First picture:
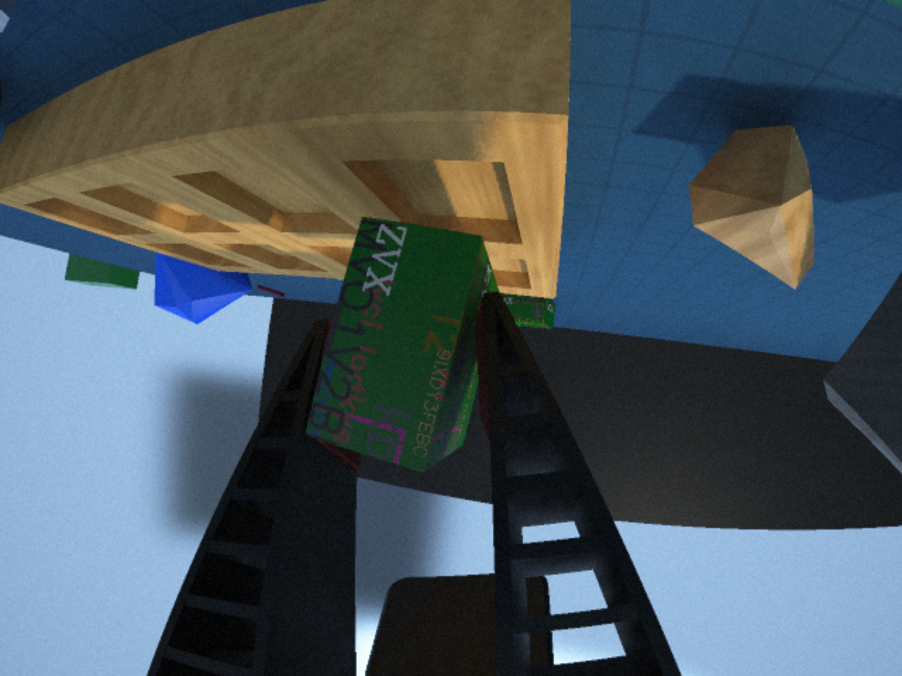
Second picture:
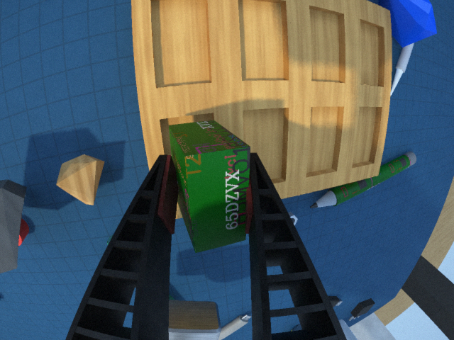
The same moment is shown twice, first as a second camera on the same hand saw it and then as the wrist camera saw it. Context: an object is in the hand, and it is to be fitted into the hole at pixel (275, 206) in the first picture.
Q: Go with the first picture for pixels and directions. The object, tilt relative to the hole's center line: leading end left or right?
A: right
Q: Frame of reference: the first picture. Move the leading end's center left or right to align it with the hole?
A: left
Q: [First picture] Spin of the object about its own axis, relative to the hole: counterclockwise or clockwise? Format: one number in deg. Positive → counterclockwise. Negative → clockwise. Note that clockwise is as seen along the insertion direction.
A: -2
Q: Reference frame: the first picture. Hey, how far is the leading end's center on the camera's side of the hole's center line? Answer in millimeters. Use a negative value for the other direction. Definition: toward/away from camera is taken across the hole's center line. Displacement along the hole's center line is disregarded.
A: +14.4
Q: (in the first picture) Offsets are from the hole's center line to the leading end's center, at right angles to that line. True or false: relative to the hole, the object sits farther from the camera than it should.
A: False
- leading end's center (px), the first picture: (442, 259)
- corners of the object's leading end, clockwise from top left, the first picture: (362, 216), (482, 235), (499, 291), (418, 275)
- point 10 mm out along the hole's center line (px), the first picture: (265, 256)
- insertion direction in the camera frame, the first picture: [0.13, -0.99, 0.05]
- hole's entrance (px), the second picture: (266, 149)
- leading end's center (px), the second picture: (194, 162)
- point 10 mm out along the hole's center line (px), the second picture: (276, 156)
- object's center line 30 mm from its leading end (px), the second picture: (219, 204)
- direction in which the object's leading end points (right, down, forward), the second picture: [-0.36, -0.41, 0.84]
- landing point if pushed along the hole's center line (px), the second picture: (191, 155)
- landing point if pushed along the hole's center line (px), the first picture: (449, 211)
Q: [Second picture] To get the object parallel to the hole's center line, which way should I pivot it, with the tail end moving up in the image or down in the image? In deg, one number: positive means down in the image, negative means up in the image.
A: -3
